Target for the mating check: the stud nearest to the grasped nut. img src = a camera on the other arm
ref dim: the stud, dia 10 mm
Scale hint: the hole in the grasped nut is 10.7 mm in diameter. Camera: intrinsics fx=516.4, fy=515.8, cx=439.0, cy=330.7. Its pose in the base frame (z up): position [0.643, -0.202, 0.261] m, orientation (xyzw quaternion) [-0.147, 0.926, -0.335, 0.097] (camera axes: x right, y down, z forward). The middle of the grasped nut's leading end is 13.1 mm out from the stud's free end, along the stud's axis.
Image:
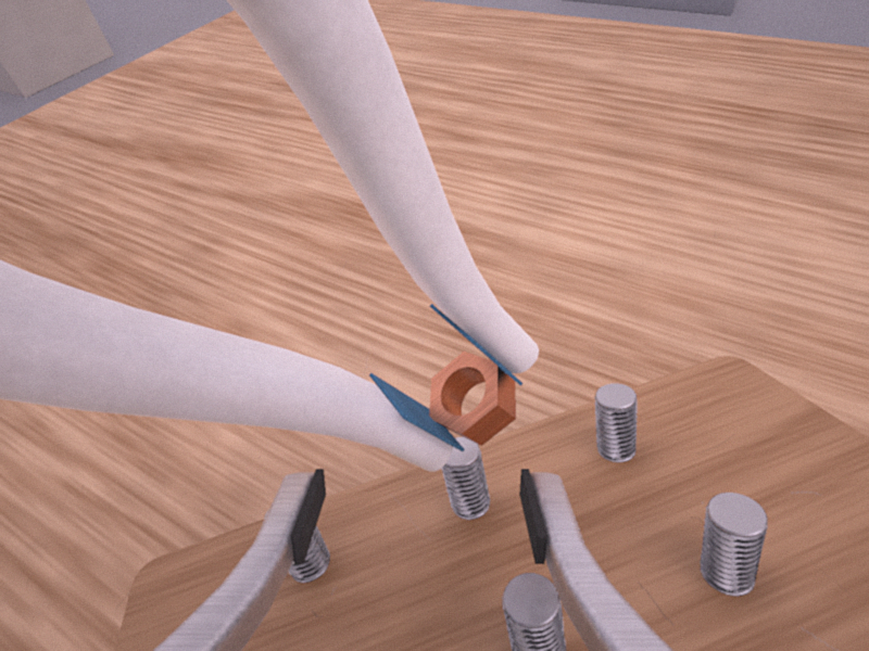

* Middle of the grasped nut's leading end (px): [482, 405]
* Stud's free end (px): [459, 450]
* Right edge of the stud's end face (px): [479, 446]
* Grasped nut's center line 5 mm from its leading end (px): [471, 396]
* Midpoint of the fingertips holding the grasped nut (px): [473, 398]
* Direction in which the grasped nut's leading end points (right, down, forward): [0.54, 0.45, 0.71]
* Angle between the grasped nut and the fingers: 0 deg
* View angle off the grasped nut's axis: 36 deg
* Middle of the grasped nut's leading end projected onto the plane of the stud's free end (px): [490, 448]
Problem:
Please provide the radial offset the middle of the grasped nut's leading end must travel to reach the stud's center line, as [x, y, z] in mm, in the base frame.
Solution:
[7.0, 2.2, -0.9]
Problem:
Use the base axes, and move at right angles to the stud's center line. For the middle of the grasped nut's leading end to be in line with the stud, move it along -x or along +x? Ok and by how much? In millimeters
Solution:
+x, 7 mm
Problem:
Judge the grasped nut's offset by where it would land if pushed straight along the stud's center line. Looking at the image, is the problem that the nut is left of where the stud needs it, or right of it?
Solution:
It's right of it.
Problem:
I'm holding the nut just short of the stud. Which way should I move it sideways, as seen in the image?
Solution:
Left.
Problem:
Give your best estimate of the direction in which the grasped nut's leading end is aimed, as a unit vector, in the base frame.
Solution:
[-0.41, -0.27, -0.87]
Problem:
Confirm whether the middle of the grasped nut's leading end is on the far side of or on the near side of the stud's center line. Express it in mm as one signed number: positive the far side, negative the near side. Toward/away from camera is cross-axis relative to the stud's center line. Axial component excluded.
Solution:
-1
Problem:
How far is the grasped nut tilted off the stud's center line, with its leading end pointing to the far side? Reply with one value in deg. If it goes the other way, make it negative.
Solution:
22
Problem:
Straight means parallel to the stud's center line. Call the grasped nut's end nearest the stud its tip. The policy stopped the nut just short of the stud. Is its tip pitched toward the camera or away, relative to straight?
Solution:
Its tip is pitched away from the camera.
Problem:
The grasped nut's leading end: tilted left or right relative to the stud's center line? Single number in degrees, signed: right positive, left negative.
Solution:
25
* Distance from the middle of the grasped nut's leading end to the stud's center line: 7 mm
